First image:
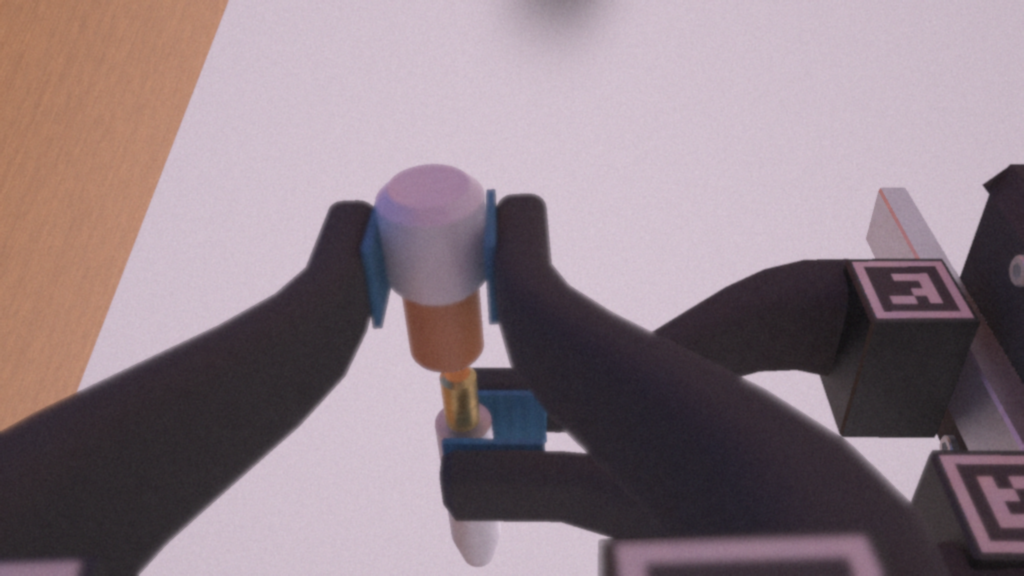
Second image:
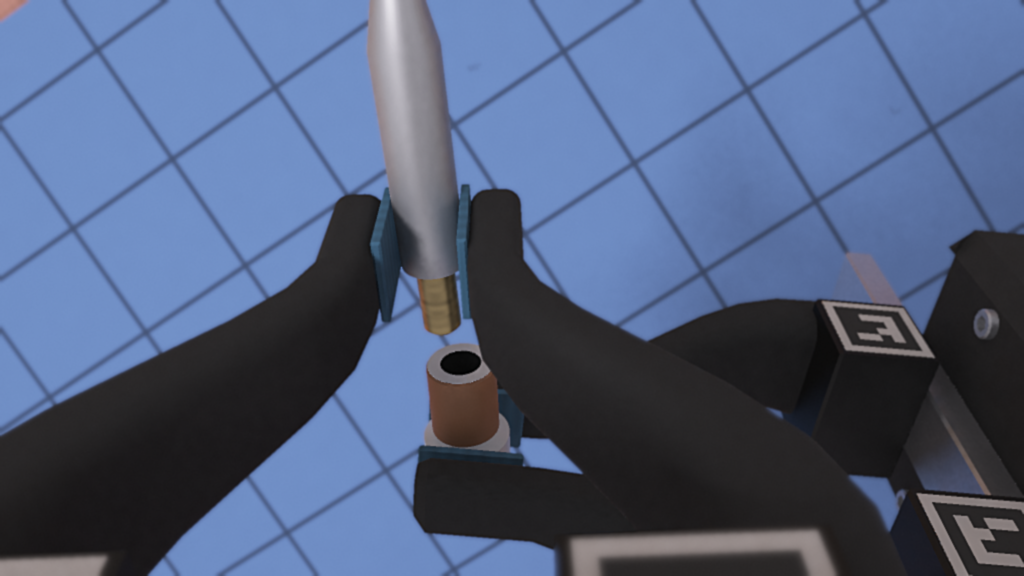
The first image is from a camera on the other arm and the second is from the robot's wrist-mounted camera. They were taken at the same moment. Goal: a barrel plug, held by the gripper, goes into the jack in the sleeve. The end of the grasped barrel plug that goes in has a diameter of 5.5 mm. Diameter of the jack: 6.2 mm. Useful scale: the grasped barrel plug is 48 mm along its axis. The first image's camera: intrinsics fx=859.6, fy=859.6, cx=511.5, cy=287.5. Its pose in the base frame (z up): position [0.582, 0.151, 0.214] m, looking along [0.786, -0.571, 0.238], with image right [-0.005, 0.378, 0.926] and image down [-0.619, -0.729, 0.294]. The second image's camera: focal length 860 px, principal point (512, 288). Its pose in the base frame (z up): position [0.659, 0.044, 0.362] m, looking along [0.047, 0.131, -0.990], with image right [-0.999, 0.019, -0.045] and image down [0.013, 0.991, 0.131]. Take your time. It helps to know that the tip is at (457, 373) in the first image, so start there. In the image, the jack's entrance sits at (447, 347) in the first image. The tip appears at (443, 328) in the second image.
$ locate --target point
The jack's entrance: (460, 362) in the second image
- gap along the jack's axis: 6.9 mm

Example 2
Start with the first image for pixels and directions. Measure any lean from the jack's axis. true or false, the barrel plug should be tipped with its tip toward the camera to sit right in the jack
false

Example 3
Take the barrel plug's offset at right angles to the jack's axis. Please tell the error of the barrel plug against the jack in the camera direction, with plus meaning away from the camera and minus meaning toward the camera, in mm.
+1.9 mm
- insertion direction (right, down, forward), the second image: [0.04, 0.85, 0.53]
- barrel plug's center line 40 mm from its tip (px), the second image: (404, 53)
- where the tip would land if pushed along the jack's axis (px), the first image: (453, 338)
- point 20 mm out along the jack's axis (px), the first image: (458, 442)
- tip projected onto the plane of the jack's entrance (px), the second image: (446, 366)
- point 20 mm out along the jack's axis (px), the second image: (450, 245)

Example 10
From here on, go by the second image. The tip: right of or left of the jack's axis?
left

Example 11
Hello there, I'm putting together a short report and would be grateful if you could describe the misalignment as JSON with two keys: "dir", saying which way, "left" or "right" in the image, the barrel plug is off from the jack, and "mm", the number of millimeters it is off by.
{"dir": "left", "mm": 2.1}
